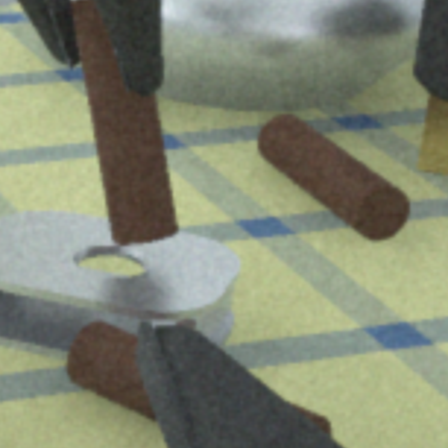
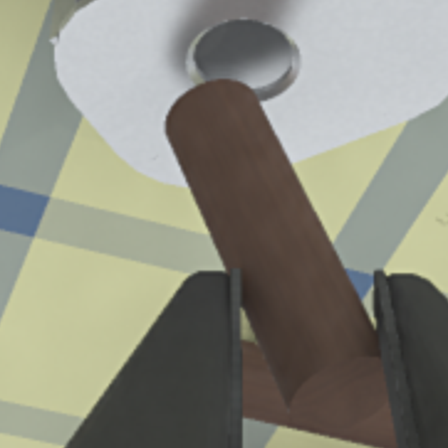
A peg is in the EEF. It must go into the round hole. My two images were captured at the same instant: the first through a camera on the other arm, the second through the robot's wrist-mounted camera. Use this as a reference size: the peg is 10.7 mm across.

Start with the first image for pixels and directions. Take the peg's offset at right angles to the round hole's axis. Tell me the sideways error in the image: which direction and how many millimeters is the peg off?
Right, 5 mm
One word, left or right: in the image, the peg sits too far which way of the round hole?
right
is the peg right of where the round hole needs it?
yes
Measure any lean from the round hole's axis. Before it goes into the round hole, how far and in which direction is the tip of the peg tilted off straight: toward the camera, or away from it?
13° toward the camera
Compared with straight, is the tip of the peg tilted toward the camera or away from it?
The tip is tilted 13° toward the camera.
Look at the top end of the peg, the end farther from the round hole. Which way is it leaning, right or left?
Left
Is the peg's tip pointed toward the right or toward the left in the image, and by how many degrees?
Toward the right, 14°
